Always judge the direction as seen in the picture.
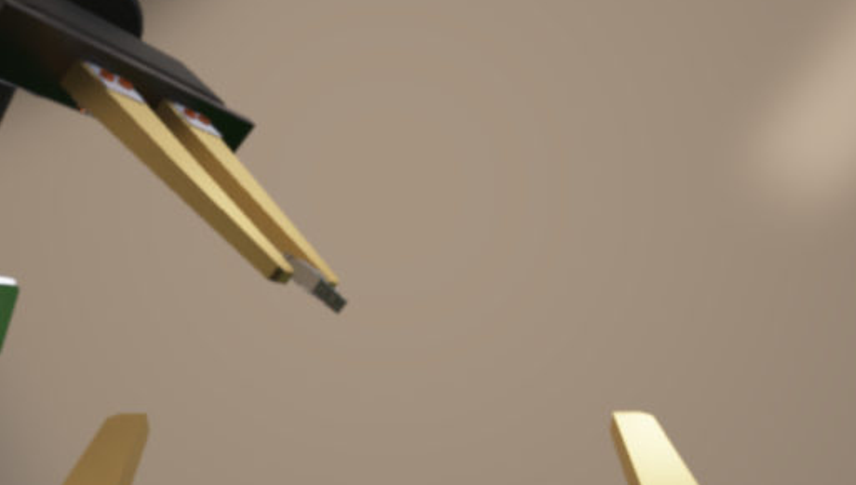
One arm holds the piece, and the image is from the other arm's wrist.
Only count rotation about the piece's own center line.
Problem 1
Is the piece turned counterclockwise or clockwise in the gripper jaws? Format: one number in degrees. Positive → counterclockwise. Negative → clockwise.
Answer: -15
